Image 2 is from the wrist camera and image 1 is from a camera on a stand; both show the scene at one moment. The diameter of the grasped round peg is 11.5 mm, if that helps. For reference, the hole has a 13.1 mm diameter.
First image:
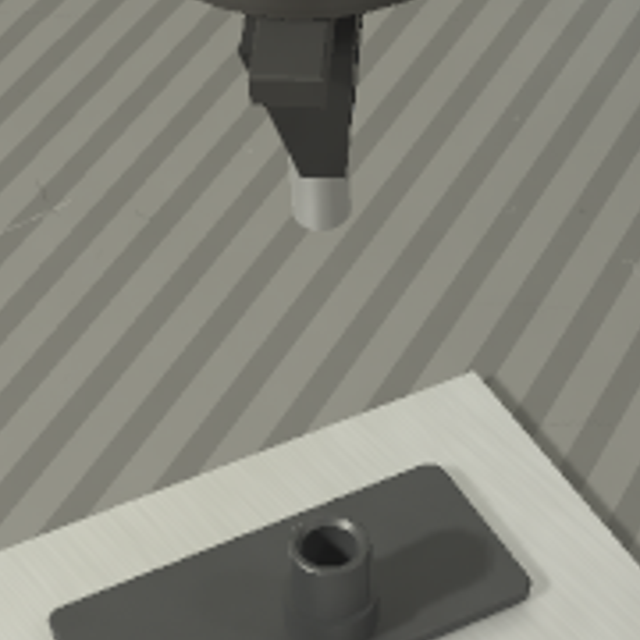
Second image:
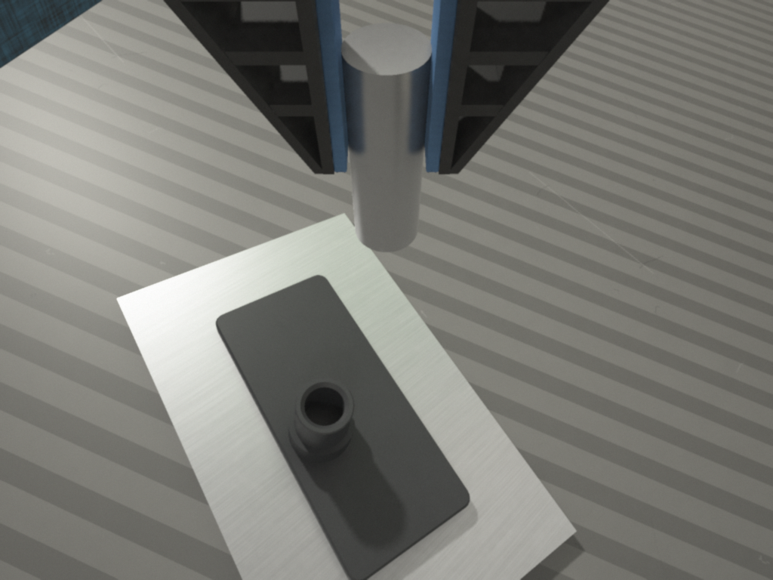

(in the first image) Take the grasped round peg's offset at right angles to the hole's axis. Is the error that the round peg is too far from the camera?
Yes

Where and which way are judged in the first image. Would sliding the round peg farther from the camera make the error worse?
Yes

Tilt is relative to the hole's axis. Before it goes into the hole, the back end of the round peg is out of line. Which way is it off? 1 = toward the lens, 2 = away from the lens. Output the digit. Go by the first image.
1

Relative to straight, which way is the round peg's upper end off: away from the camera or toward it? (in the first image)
Its upper end is off toward the camera.

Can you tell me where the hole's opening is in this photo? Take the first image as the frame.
(329, 542)

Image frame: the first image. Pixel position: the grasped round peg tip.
(322, 208)

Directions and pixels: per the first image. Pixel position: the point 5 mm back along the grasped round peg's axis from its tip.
(320, 190)

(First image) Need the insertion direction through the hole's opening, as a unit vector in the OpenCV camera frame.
[0.02, 0.60, 0.80]

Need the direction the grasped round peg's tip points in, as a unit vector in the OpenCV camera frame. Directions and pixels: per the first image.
[0.04, 0.47, 0.88]

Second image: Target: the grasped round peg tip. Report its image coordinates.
(386, 227)

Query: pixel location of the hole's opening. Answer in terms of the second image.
(324, 404)

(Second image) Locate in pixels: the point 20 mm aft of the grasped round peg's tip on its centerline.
(386, 139)

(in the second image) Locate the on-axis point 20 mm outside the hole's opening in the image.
(329, 380)

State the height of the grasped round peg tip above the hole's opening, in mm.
90

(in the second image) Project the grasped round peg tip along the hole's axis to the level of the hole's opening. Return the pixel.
(342, 403)

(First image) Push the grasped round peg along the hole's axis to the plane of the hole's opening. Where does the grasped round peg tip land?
(328, 525)

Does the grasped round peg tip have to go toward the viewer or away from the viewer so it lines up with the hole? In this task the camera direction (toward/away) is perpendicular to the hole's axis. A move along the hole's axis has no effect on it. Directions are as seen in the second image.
Toward

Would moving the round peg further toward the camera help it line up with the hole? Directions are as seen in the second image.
Yes
